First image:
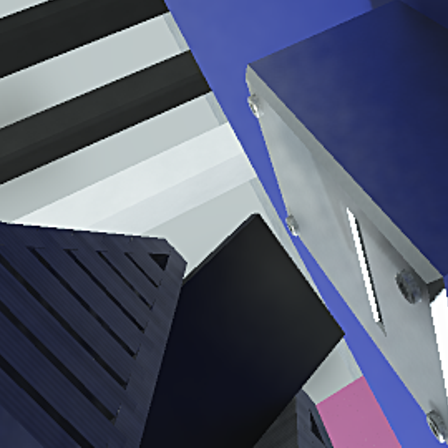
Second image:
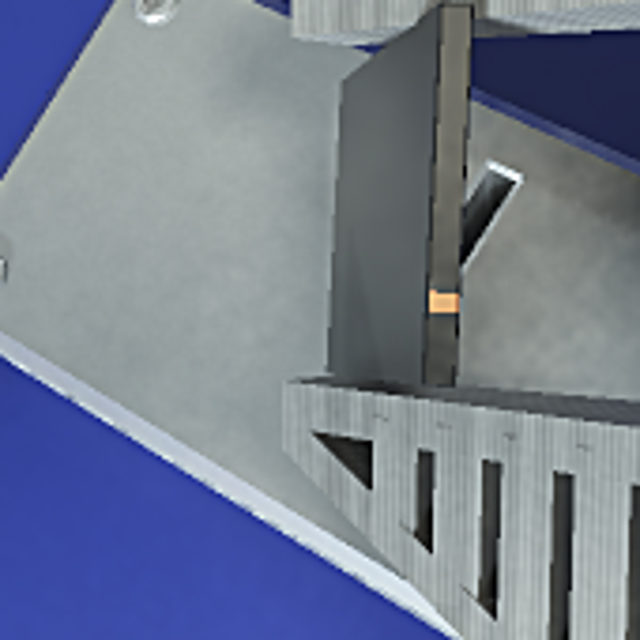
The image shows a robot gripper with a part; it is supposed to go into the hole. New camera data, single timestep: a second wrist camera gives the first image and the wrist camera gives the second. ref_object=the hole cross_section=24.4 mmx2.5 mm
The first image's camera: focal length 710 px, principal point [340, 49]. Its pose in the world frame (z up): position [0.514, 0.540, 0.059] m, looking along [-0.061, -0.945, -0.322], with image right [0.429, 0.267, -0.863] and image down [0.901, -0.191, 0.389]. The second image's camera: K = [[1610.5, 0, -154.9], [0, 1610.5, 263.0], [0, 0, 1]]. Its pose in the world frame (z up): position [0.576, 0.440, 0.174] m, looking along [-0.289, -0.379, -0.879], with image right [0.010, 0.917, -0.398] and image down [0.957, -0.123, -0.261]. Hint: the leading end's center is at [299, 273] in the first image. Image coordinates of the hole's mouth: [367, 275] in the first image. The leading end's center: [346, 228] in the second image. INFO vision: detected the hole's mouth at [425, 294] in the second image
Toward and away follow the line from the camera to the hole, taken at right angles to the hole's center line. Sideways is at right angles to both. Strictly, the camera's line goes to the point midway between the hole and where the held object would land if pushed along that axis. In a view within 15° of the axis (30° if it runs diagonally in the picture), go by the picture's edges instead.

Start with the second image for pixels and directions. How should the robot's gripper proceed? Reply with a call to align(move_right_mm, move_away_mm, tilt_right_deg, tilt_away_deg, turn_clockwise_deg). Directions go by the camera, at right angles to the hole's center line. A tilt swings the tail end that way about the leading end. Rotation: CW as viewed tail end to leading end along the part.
align(4.0, -5.2, -12, 18, 28)
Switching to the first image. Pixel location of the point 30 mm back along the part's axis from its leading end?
[148, 437]
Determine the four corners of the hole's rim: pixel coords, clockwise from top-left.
[348, 212], [357, 222], [384, 332], [376, 321]
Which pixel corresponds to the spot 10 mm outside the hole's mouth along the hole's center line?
[309, 309]
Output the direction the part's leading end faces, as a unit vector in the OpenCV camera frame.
[0.62, -0.53, 0.58]
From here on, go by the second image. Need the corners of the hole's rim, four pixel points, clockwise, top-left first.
[489, 166], [516, 178], [362, 423], [336, 408]
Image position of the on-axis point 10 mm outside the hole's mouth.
[415, 263]
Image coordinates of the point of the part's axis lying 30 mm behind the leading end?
[440, 196]
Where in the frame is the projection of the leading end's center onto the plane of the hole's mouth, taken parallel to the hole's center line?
[358, 255]
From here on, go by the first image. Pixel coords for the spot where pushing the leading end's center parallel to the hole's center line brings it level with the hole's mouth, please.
[346, 247]
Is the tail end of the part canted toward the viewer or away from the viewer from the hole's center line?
Toward
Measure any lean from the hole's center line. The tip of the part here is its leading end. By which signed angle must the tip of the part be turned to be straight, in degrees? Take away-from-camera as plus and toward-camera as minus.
-13°
